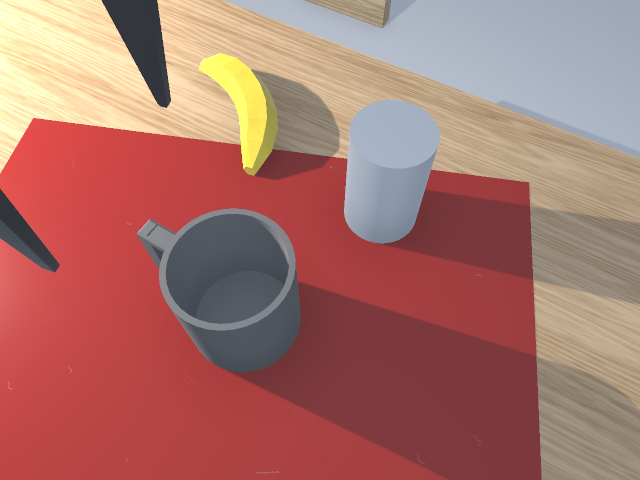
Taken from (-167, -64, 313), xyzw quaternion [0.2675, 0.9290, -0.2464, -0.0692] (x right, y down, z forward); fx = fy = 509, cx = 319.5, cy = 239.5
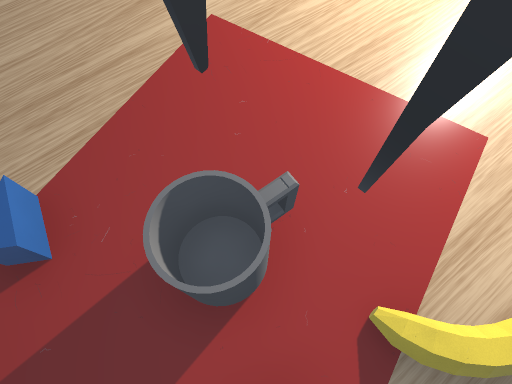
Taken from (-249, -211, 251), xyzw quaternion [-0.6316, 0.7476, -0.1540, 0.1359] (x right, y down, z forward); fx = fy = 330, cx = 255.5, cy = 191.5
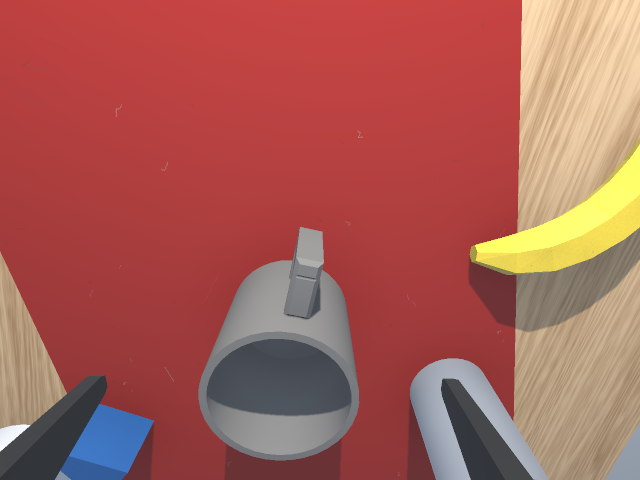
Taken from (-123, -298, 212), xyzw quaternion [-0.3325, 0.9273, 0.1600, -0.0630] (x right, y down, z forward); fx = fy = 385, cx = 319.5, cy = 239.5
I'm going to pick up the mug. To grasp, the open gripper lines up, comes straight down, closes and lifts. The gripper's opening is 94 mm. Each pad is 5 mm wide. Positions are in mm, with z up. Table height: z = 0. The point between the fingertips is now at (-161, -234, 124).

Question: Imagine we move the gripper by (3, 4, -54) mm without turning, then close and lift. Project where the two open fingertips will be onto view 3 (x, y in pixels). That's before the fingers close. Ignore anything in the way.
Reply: (163, 293) and (390, 296)

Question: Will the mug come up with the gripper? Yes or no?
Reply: No
